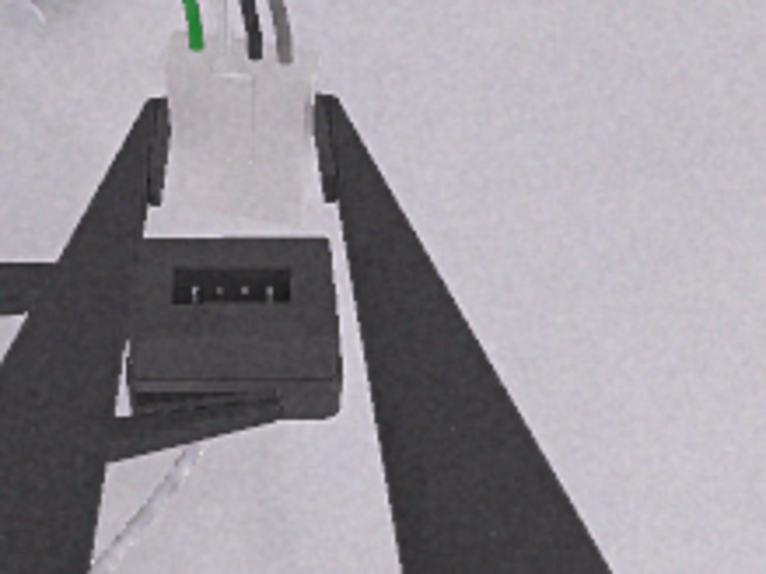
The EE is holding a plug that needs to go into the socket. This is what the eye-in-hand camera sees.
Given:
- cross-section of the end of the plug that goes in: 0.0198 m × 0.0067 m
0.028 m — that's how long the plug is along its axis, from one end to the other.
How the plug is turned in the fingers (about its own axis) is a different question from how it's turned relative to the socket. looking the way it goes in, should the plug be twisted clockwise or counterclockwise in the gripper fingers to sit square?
counterclockwise
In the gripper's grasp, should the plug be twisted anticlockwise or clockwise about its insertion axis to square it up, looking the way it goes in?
Anticlockwise
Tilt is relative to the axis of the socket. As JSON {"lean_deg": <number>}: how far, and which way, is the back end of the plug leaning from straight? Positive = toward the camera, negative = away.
{"lean_deg": -7}
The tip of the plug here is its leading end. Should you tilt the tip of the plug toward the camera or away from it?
away
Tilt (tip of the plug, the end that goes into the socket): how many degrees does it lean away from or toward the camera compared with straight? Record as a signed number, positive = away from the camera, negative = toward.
-7°
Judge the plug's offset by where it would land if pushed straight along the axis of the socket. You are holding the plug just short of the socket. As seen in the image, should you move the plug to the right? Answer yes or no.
No
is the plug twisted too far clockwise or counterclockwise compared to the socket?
clockwise
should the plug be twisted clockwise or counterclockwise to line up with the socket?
counterclockwise
